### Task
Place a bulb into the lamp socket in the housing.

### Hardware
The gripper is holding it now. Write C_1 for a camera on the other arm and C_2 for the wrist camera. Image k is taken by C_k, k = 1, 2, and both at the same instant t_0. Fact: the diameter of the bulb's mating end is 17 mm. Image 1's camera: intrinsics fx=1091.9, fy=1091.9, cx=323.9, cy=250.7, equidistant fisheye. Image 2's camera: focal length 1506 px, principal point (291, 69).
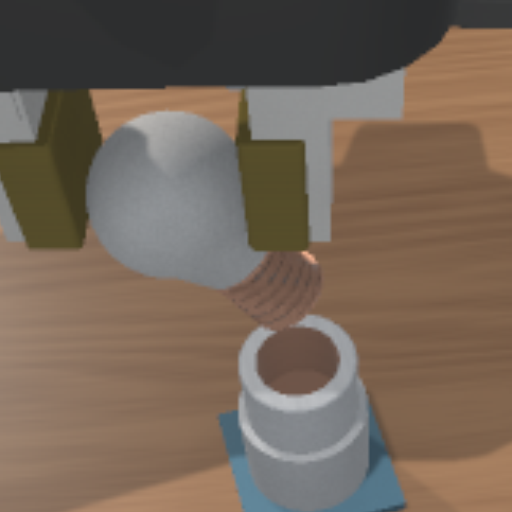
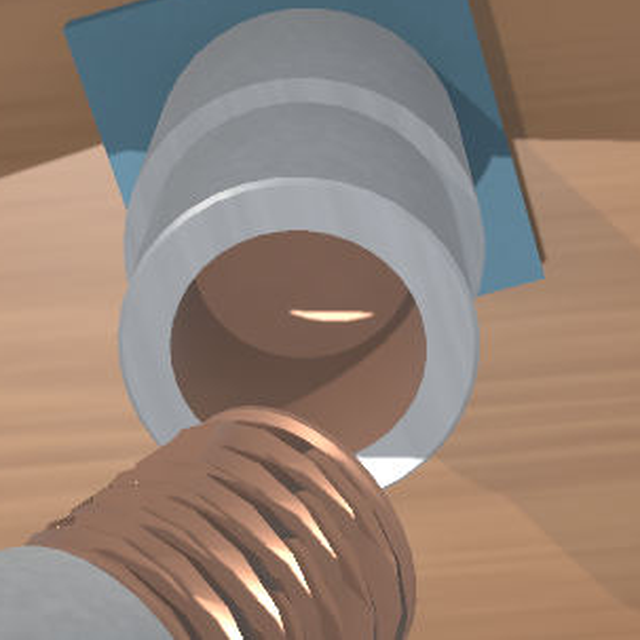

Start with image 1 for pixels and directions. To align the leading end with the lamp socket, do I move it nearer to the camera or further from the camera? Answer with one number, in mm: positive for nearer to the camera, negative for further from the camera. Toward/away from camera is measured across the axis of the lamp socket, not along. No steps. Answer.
-0.4
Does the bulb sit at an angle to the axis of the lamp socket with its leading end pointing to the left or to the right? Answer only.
Right
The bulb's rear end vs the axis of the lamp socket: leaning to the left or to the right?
Left
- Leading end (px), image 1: (291, 295)
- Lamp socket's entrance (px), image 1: (297, 360)
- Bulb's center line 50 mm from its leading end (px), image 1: (114, 148)
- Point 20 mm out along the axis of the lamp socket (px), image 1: (290, 303)
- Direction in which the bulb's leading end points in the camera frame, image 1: [0.59, 0.52, 0.62]
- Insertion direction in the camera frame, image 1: [0.05, 0.65, 0.76]
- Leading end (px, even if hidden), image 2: (294, 539)
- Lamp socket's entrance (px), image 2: (298, 350)
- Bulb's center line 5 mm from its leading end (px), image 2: (240, 585)
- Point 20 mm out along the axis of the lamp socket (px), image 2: (289, 506)
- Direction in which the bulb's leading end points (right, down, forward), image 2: [0.57, -0.24, 0.79]
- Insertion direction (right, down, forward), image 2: [0.03, -0.27, 0.96]
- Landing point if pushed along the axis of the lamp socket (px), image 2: (302, 354)
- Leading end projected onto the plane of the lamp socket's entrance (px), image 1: (298, 361)
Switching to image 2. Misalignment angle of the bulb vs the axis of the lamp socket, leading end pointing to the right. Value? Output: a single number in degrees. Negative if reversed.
33
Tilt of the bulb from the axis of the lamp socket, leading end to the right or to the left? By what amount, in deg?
Right, 33°
